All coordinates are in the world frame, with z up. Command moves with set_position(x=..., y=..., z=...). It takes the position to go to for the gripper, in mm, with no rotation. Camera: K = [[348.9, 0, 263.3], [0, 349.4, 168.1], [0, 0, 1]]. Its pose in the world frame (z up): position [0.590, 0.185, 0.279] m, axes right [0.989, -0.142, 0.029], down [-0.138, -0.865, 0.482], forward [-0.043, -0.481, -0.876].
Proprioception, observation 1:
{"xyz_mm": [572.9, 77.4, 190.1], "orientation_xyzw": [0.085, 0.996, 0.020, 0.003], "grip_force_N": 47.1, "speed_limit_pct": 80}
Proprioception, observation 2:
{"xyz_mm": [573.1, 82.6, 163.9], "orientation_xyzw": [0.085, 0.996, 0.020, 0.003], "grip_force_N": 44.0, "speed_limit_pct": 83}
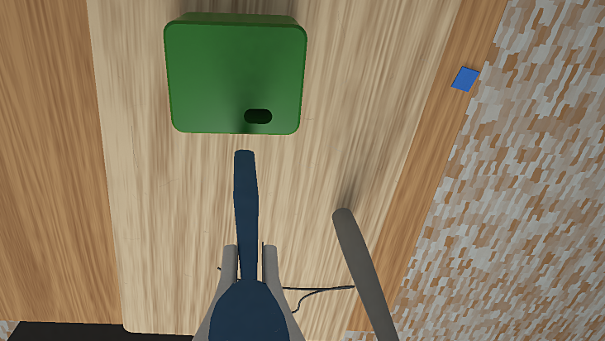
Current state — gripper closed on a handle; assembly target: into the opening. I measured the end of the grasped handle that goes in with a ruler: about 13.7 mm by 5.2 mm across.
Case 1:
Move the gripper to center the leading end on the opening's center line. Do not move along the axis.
set_position(x=586.0, y=103.7, z=163.9)
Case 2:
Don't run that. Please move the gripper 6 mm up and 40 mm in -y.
set_position(x=573.1, y=42.6, z=169.9)
